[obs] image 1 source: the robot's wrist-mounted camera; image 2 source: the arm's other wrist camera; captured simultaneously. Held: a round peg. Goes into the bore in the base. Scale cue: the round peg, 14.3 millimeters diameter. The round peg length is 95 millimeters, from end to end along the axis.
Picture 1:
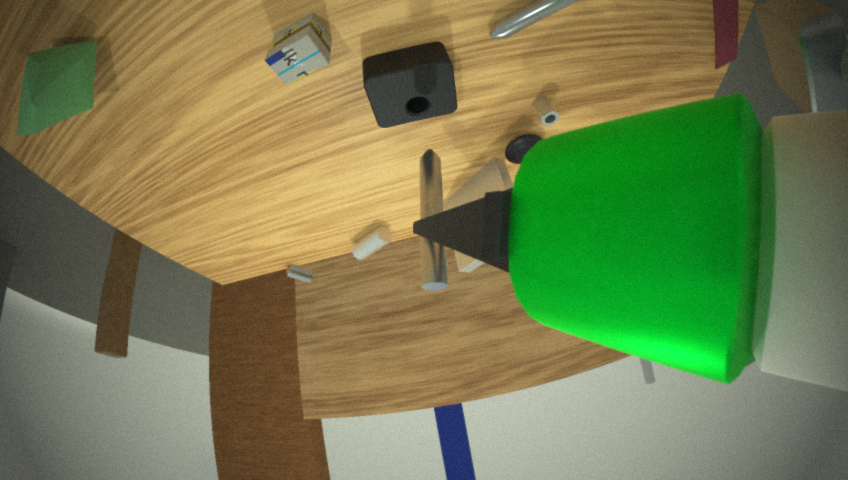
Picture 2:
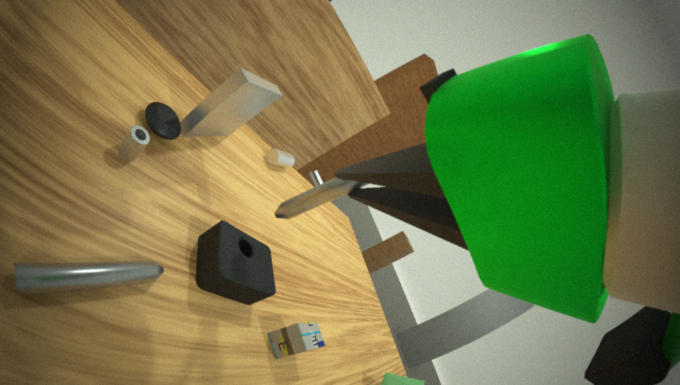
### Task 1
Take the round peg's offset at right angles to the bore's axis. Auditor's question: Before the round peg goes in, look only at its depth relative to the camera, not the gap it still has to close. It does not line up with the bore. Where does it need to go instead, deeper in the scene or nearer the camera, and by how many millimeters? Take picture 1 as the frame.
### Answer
Nearer the camera, 13.0 mm
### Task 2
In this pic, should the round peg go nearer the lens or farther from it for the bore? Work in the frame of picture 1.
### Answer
Nearer
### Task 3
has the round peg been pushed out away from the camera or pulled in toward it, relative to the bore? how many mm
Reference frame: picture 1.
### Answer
pushed out away from the camera, 13.0 mm
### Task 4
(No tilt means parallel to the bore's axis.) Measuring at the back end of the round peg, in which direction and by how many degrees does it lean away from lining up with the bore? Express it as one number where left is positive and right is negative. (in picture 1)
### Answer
+8°
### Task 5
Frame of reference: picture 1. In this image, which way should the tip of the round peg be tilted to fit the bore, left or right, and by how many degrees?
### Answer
Left, 8 degrees
